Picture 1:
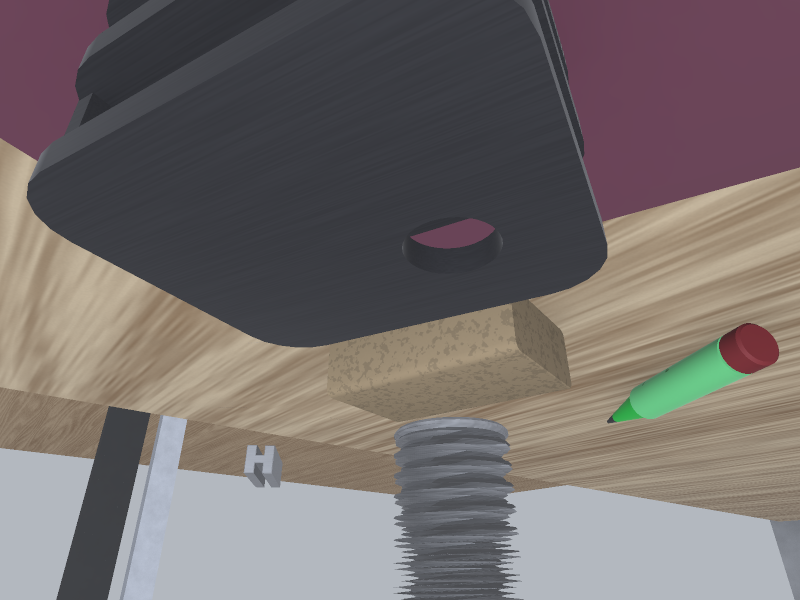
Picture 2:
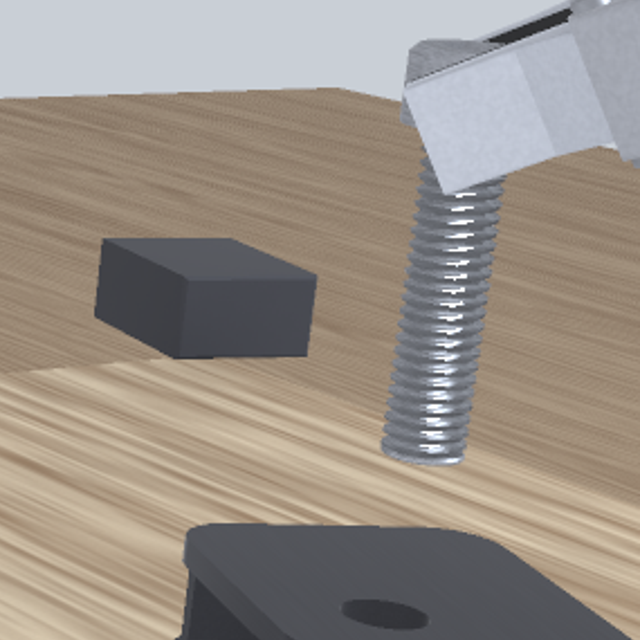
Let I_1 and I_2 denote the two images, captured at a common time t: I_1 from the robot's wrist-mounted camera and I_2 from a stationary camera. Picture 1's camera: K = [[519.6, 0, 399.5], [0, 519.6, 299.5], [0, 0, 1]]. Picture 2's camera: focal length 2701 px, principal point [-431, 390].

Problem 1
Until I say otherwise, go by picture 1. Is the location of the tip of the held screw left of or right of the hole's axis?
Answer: left
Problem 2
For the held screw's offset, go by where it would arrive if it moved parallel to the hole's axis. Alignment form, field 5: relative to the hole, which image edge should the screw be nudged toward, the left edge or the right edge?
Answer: Right edge
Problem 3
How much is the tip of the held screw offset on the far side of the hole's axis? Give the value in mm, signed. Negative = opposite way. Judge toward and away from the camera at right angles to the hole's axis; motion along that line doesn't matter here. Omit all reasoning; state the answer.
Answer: -2.0
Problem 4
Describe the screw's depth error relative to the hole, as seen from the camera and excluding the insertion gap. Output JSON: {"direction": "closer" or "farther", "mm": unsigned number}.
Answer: {"direction": "closer", "mm": 2.0}
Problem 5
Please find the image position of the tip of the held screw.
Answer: [450, 431]
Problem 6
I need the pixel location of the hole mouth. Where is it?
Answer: [452, 247]
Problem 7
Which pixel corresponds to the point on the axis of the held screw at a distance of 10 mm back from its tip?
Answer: [455, 538]
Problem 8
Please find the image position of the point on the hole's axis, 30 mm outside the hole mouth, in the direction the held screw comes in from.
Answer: [466, 496]
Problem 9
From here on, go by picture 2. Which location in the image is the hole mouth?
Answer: [384, 614]
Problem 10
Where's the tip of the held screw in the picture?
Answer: [421, 455]
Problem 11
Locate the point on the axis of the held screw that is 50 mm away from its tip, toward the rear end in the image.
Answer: [472, 106]
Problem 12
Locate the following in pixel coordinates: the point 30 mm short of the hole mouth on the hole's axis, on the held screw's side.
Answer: [413, 414]
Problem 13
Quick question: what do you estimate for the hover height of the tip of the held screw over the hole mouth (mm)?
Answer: 23.9 mm
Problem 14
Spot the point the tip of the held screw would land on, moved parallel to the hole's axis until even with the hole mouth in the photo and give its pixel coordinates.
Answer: [399, 613]
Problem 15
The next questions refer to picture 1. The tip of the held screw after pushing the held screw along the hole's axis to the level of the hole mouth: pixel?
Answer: [441, 239]
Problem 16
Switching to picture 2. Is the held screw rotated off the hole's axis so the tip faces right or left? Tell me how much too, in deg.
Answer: 0 degrees
